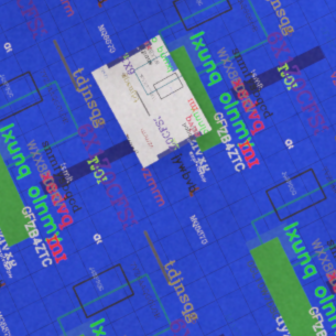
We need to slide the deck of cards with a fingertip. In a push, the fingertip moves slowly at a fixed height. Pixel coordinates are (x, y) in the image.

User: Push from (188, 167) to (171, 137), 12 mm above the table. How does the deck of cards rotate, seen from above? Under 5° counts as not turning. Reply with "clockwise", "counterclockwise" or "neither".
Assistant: neither
